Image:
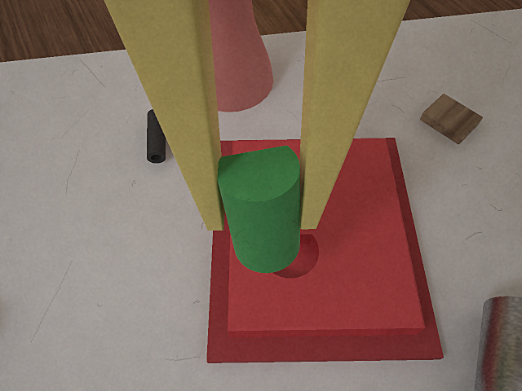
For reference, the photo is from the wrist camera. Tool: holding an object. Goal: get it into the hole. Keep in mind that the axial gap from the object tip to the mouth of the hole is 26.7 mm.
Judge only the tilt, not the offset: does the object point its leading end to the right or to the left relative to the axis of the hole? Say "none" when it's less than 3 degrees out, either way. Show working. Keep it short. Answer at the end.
Leading end at (266, 243)
30 mm back along its center line: (260, 187)
If it were straight, that would be at (267, 197)
The difference has a component of 8.0 px to the left
At about 3.61 px/mm, that's 8.0 / 3.61 = 2.2 mm
Its upper end leans asin(2.2 / 30) = 4° that way, so its leading end points to the right
Answer: right
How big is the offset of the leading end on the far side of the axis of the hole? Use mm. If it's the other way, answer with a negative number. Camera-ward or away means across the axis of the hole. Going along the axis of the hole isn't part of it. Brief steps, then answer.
Leading end at (266, 243), hole at (289, 250)
Gap along the axis ≈ 26.7 mm
Pushed straight in, it lands at (266, 271)
Its miss has a component of 23.1 px nearer to the camera
Scale that way ≈ 2.38 px/mm
Offset = 23.1 / 2.38 = 9.7 mm
Answer: -9.7
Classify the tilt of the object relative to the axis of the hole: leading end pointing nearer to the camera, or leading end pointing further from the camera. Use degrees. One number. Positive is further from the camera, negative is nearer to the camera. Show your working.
Leading end at (266, 243)
30 mm back along its center line: (260, 187)
If it were straight, that would be at (267, 197)
The difference has a component of 10.3 px further from the camera
At about 3.1 px/mm, that's 10.3 / 3.1 = 3.3 mm
Its upper end leans asin(3.3 / 30) = 6° that way, so its leading end points nearer to the camera
Answer: -6
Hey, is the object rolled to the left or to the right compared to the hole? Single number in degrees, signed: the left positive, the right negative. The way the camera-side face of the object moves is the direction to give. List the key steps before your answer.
Across its leading end, its midline runs from (234, 249) to (299, 237)
Matched to the hole, that would run from (234, 244) to (299, 241)
So it's rolled about 9° to the right
Answer: -9
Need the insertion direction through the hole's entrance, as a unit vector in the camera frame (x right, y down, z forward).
[0.01, 0.51, 0.86]
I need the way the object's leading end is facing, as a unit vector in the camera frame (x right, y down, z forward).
[0.07, 0.61, 0.79]
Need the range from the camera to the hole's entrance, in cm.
17.2 cm
